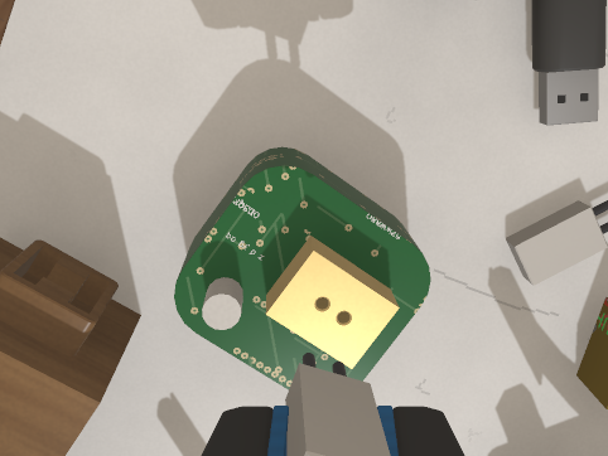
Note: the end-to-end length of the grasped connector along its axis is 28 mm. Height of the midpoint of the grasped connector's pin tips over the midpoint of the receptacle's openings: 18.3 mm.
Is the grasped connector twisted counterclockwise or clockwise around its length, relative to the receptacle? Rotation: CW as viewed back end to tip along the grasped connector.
counterclockwise
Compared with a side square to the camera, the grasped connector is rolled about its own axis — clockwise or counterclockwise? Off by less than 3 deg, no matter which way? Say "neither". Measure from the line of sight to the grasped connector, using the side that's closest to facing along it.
clockwise
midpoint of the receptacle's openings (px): [333, 311]
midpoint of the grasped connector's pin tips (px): [323, 362]
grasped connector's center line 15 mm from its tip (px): [332, 418]
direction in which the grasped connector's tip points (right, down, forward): [-0.09, -0.19, 0.98]
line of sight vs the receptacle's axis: 25 deg
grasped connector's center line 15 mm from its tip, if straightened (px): [332, 418]
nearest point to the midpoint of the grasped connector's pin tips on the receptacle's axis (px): [344, 360]
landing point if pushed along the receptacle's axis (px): [315, 313]
